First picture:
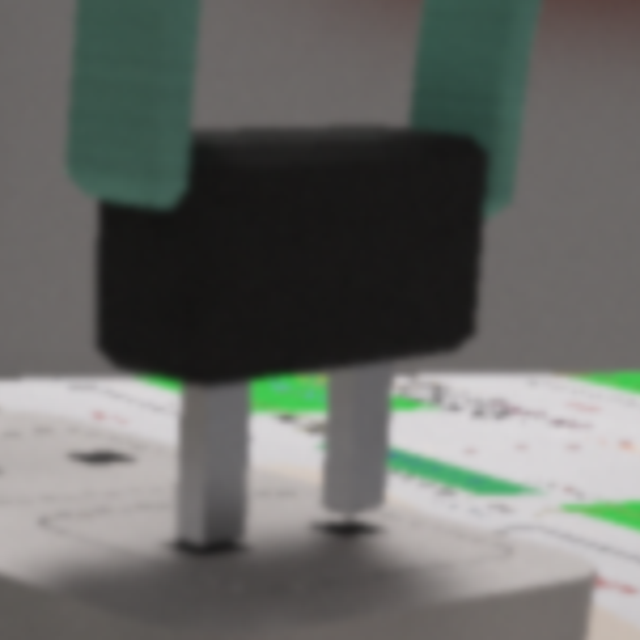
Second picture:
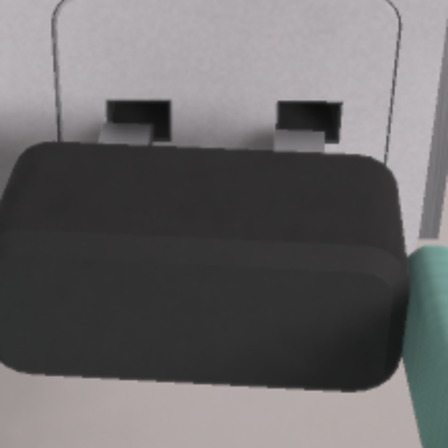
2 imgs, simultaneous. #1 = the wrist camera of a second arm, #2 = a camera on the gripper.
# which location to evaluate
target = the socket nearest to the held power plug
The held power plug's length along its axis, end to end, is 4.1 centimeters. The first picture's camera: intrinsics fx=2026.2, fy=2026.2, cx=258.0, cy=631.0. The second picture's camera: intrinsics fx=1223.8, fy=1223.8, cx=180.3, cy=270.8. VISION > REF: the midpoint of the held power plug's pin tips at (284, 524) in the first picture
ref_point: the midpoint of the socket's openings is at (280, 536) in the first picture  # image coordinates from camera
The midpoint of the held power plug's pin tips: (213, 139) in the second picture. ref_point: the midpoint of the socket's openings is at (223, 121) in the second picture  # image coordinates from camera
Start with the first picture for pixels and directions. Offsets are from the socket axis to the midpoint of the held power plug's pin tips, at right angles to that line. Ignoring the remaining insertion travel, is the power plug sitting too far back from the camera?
No.

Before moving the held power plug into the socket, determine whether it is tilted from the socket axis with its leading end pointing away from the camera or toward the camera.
away

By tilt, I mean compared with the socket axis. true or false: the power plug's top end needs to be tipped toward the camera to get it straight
false

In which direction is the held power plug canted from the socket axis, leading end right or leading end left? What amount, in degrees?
2.8° right

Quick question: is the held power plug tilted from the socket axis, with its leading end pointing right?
yes
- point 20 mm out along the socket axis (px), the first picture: (298, 352)
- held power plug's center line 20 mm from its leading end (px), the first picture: (293, 338)
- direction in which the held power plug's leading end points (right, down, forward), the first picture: [-0.04, 0.95, 0.30]
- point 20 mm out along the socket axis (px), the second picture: (226, 200)
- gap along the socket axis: 0.0018 m
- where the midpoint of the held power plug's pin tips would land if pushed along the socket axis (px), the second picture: (213, 132)
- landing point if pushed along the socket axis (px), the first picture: (282, 540)

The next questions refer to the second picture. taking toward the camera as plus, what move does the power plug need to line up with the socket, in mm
+1.5 mm

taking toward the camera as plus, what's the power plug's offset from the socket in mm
-1.5 mm
